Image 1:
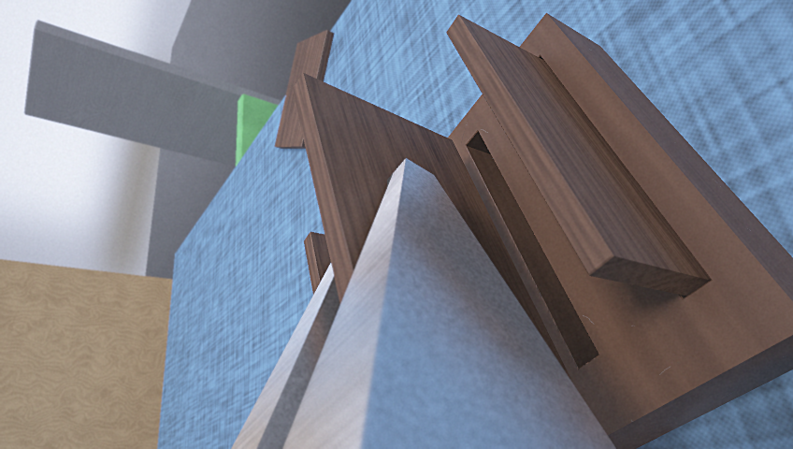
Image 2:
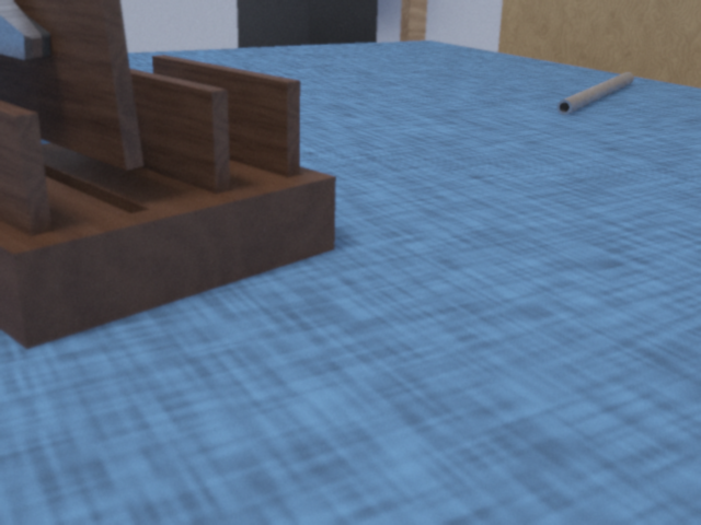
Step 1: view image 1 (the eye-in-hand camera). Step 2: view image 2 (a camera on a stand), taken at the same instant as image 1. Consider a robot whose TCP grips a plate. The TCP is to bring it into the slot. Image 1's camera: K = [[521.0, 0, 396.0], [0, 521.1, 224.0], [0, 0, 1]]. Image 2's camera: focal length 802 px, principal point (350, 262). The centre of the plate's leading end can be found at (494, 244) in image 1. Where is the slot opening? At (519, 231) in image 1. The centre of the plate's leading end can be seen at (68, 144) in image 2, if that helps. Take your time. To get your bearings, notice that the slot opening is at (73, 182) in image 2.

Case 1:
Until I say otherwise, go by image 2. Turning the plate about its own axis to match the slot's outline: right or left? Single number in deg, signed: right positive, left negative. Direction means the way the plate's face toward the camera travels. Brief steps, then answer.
Across its leading end, its midline runs from (60, 146) to (76, 142)
Matched to the slot, that would run from (60, 146) to (76, 143)
So it's rolled about 1° right
Answer: -1
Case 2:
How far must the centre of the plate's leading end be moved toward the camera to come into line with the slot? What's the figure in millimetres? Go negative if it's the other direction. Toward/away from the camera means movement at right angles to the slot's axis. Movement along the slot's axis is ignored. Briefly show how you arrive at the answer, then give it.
Image 2: leading end at (68, 144), slot at (73, 182)
Image 1: leading end at (494, 244), slot at (519, 231)
Let g be the gap along the axis, d the offset away from image 2's camera, and s the offset to the right in image 2
s ≈ -0.3 mm
In image 2 it looks 9.5 mm out along the axis: 0.96 g + 0.26 d = 9.5
In image 1 it looks 4.0 mm across the axis (down is positive): 0.91 d + 0.42 s = 4.0
Solving: g = 8.7 mm, d = 4.5 mm
Answer: 4.5
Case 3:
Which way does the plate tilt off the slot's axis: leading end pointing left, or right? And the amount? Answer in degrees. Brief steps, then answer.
Leading end at (68, 144)
30 mm back along its center line: (46, 23)
If it were straight, that would be at (55, 22)
The difference has a component of 8.4 px left
At about 4.41 px/mm, that's 8.4 / 4.41 = 1.9 mm
Its rear end leans asin(1.9 / 30) = 4° that way, so its leading end points right
Answer: 4° right
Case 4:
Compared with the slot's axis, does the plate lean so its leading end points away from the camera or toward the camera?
away
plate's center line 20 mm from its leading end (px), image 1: (422, 222)
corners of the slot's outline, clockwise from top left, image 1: (477, 130), (598, 354), (577, 368), (465, 145)
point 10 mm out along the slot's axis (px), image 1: (487, 222)
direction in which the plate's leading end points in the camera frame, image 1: [0.78, 0.23, 0.59]
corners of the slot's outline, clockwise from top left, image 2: (9, 160), (27, 157), (150, 208), (131, 213)
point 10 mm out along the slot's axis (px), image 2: (69, 143)
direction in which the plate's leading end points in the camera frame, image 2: [0.03, 0.91, 0.41]
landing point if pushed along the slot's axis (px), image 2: (71, 177)
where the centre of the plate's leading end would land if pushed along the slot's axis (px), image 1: (522, 250)
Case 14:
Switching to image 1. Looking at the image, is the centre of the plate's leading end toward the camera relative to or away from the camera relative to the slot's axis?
toward
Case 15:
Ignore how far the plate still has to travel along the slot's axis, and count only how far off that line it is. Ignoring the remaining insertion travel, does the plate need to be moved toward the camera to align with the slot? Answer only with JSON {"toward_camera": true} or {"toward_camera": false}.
{"toward_camera": false}
